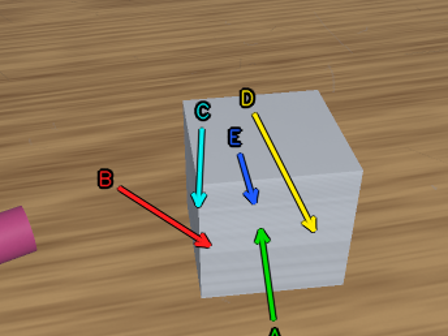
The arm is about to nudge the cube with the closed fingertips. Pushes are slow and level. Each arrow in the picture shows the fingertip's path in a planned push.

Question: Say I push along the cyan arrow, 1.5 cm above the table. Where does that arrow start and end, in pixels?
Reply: From (201, 129) to (198, 205)

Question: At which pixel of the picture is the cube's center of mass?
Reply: (261, 190)

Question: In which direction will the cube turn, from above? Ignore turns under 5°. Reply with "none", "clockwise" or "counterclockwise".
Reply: counterclockwise
